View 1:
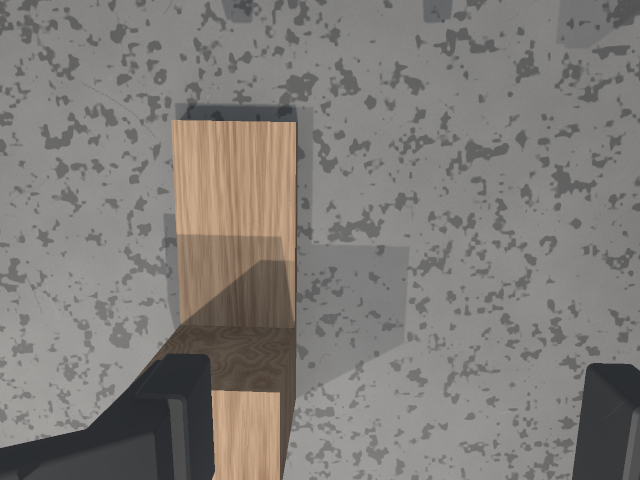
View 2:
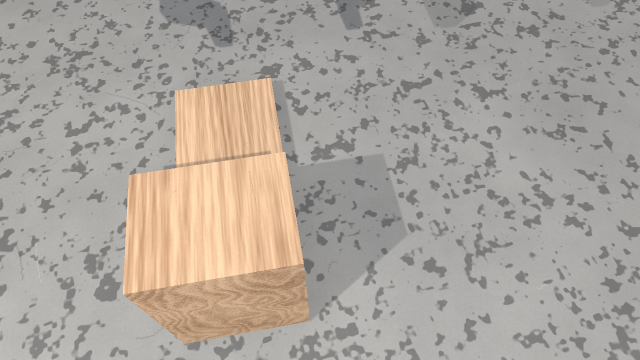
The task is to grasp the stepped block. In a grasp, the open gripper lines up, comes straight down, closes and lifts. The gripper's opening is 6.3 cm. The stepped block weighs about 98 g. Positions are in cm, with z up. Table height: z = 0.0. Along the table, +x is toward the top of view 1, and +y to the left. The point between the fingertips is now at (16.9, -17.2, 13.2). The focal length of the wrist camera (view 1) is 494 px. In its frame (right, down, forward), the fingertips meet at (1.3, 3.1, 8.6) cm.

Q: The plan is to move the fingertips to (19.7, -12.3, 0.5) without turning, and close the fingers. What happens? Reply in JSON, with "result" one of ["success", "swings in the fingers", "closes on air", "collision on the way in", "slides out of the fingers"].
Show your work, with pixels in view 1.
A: Open fingertips: (167, 183) and (318, 185)
Their height above the table: 0.5 cm
Way in: clear.
The fingers overlap it by 0.4 cm from their tips.
Width at the pads: 4.9 cm
Once gripped, the pads press on it head-on.
Weight: about 98 g
Center of mass: (229, 350), 6.5 cm horizontally from the middle of where it's gripped
The pads can hold that.
Answer: {"result": "success"}
